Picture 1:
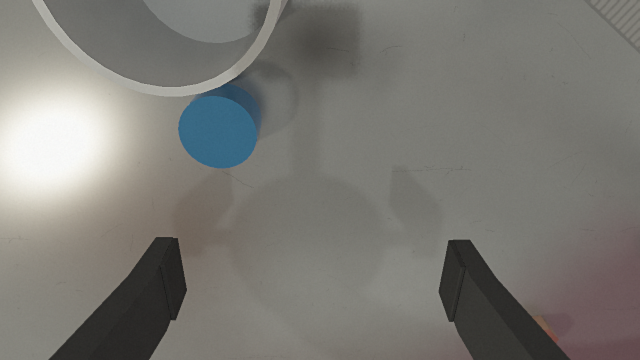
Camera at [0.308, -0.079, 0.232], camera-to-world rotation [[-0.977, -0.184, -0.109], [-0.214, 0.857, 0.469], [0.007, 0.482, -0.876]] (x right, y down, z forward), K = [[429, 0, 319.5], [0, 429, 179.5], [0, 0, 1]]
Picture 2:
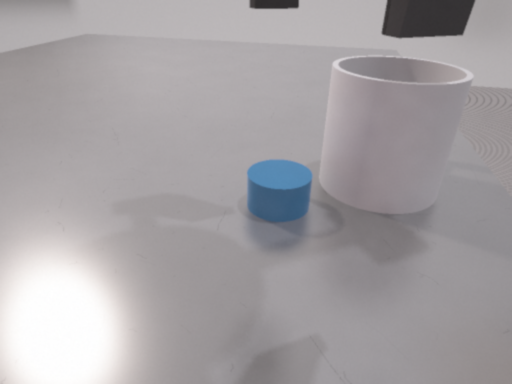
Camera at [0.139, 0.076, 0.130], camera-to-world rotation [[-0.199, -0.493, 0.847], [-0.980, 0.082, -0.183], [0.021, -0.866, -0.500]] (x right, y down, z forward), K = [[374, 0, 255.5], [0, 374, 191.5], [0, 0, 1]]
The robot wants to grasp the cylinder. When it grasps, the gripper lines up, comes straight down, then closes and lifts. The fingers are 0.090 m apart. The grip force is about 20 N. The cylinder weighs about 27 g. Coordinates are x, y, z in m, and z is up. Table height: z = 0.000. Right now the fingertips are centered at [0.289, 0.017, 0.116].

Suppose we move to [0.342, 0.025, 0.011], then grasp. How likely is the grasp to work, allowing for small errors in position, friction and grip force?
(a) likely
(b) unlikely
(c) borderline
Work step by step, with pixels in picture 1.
Open fingertips: [136, 136] and [298, 138]
Their height above the table: 0.011 m
Way in: clear.
The fingers overlap it by 0.012 m from their tips.
Width at the pads: 0.040 m
Once gripped, the pads press on it head-on.
Weight: about 27 g
Center of mass: [221, 125], 0.007 m horizontally from the middle of where it's gripped
The pads can hold that.
Answer: a
